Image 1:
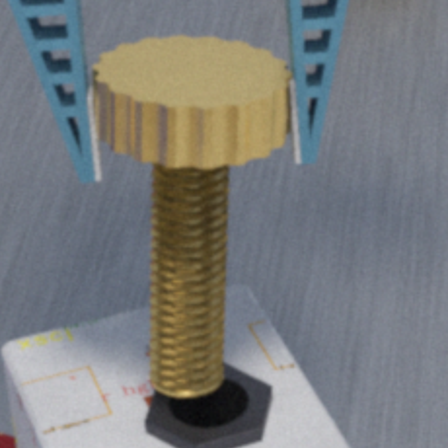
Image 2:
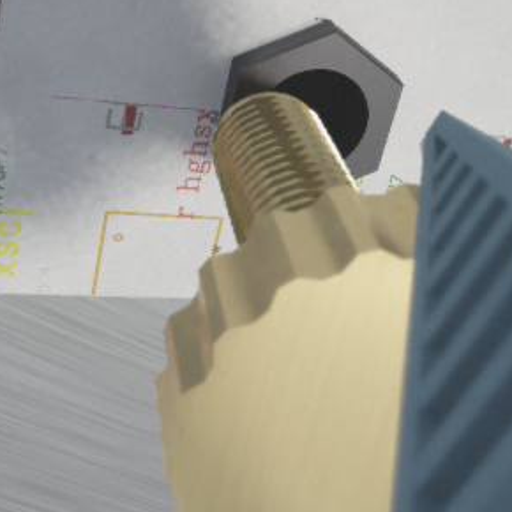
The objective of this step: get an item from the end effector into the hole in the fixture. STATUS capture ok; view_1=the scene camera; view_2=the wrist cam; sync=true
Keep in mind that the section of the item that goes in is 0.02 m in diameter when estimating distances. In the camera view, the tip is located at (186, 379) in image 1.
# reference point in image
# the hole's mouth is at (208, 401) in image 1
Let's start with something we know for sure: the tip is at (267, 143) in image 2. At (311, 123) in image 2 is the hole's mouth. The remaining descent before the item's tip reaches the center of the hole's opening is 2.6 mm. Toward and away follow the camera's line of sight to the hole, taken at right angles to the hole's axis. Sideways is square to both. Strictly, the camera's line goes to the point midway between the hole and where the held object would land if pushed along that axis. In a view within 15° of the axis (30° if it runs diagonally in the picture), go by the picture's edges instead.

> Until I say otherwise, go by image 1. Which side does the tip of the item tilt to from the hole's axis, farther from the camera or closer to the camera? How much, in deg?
closer, 8°
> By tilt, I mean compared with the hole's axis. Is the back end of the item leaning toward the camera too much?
No
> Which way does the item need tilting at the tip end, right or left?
Right
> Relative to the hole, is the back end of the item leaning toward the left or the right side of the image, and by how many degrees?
Toward the right side, 5 degrees
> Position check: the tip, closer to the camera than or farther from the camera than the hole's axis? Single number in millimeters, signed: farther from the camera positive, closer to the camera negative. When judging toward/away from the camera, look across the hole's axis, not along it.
6.9
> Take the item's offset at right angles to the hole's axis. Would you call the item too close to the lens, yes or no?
No
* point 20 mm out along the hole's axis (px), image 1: (204, 341)
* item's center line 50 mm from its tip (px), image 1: (189, 207)
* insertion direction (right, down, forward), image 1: [0.01, 0.81, 0.59]
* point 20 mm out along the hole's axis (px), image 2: (345, 182)
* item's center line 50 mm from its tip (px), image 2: (325, 281)
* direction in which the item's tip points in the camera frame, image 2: [-0.19, -0.44, 0.88]
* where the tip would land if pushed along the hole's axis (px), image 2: (263, 136)
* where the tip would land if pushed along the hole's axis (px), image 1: (186, 386)
